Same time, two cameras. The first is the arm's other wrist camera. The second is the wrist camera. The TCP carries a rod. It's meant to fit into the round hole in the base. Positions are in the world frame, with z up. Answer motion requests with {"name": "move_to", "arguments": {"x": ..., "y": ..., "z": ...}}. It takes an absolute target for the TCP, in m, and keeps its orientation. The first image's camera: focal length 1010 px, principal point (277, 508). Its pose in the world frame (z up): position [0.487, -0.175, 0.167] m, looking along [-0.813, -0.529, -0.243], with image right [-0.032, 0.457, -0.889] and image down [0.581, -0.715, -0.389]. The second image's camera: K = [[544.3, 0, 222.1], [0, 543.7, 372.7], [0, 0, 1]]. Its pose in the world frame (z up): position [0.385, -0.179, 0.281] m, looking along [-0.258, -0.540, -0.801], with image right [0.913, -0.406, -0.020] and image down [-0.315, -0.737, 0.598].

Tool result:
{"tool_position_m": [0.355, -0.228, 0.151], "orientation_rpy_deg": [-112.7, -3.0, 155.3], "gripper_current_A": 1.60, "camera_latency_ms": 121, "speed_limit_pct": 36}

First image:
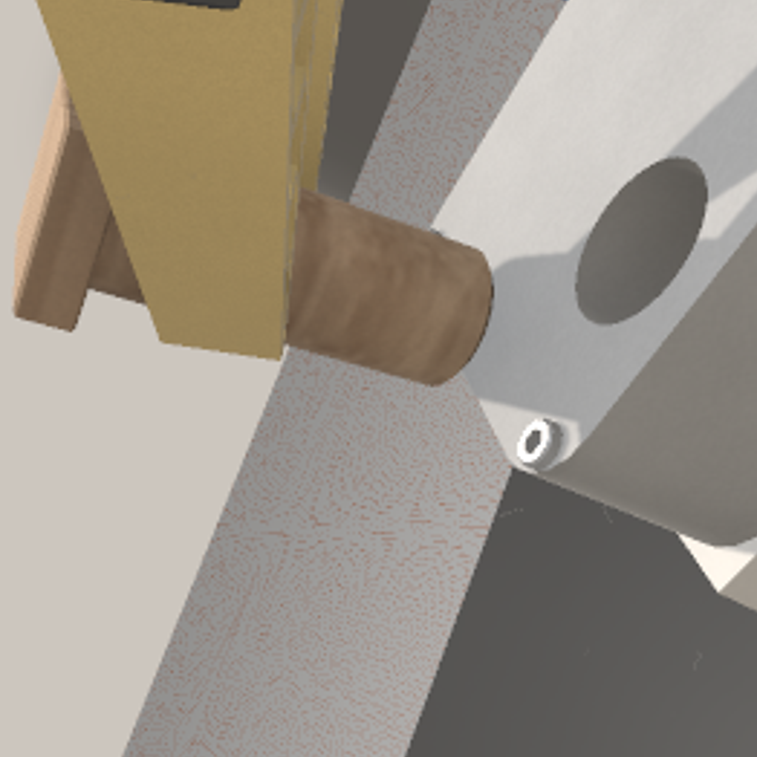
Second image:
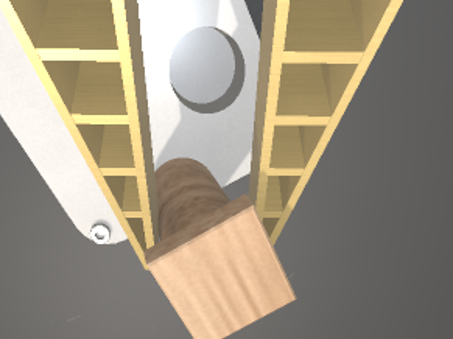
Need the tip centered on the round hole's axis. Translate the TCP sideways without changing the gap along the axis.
{"name": "move_to", "arguments": {"x": 0.375, "y": -0.203, "z": 0.148}}
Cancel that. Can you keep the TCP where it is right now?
{"name": "move_to", "arguments": {"x": 0.355, "y": -0.228, "z": 0.151}}
